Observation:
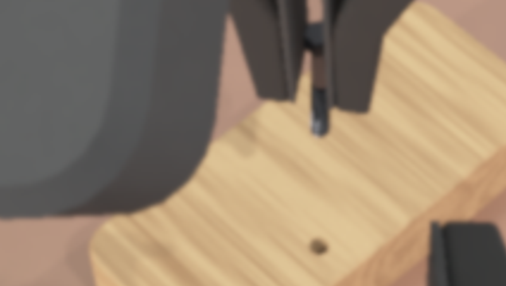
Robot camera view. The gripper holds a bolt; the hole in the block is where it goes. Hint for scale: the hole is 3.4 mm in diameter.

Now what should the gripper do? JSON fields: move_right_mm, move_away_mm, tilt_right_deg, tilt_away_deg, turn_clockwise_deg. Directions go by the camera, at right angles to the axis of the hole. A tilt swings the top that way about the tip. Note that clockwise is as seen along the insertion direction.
{"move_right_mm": 0.0, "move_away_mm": 0.0, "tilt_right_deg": 0, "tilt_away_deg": 0, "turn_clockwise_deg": 0}
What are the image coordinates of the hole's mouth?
(319, 246)
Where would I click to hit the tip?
(320, 130)
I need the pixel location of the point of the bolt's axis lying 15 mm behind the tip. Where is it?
(320, 67)
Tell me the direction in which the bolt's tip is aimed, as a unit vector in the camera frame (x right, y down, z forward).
[-0.03, 0.52, 0.85]
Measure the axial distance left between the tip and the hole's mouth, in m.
0.0322
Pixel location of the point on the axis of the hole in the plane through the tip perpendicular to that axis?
(320, 130)
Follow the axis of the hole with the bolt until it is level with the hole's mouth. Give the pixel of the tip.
(319, 246)
